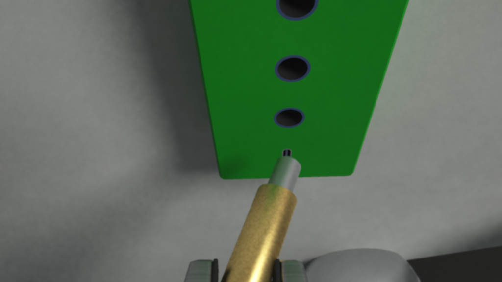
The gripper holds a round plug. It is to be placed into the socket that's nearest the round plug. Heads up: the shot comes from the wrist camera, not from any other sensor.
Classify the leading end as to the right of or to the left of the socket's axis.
left
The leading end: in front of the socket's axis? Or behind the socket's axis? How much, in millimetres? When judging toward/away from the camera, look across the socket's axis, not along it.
behind, 4.2 mm
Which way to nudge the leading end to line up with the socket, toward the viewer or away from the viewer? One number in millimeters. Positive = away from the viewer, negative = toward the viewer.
-4.2
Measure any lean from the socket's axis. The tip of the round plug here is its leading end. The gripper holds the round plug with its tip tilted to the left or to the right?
The tip is tilted to the right.
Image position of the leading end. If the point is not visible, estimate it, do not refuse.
(289, 161)
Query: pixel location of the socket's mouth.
(289, 118)
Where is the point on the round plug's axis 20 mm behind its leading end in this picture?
(271, 211)
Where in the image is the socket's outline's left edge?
(276, 119)
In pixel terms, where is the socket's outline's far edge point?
(289, 126)
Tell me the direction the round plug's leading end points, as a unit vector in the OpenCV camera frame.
[0.33, -0.76, 0.56]
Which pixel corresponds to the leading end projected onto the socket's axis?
(292, 154)
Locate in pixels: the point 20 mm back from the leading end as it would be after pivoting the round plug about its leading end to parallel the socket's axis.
(294, 214)
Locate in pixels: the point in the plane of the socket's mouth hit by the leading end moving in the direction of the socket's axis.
(286, 125)
